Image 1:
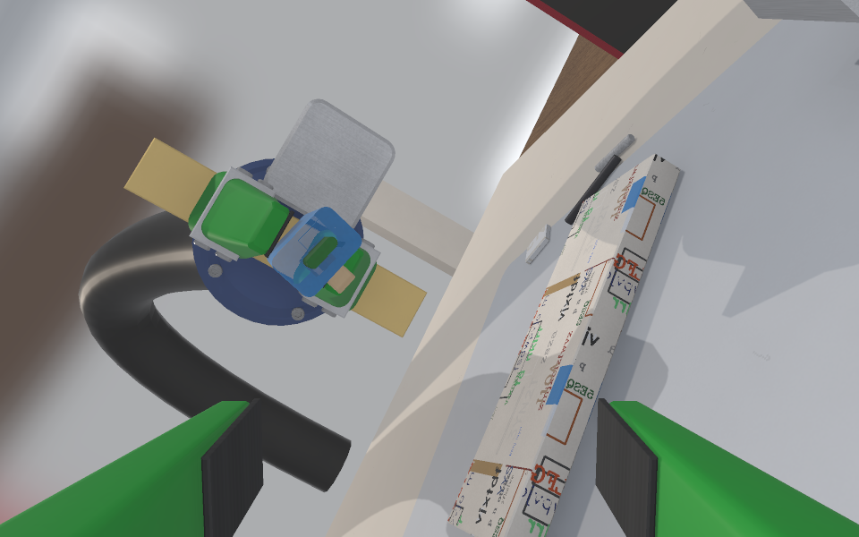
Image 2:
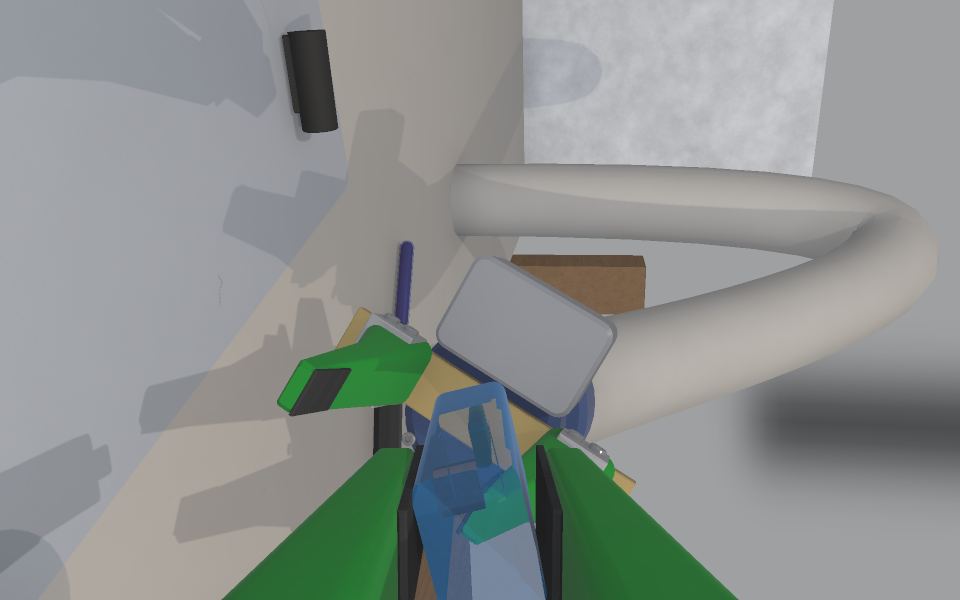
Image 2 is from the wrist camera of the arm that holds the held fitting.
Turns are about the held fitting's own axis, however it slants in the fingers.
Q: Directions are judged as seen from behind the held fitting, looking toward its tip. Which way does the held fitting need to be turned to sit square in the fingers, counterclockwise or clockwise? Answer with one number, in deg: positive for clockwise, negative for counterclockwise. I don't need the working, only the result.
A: 14
